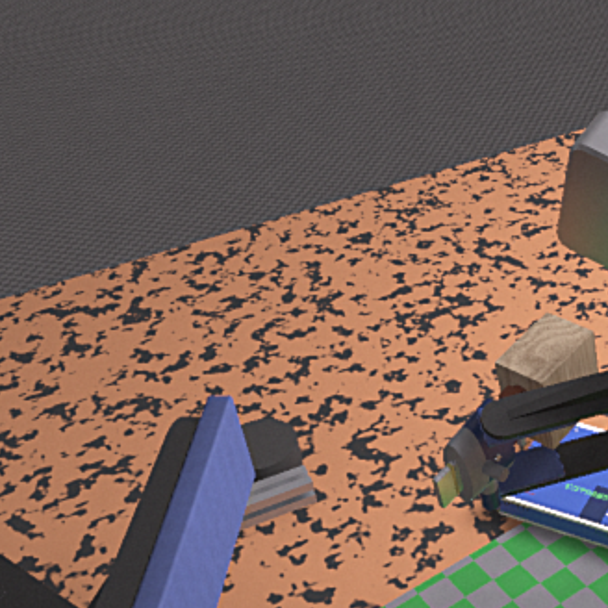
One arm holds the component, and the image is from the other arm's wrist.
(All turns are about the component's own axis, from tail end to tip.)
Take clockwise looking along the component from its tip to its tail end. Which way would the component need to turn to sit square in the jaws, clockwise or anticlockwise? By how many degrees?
Clockwise, 18 degrees
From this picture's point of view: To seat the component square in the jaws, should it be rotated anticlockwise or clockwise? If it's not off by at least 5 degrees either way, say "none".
Clockwise
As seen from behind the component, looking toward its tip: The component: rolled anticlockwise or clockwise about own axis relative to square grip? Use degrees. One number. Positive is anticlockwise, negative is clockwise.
-18
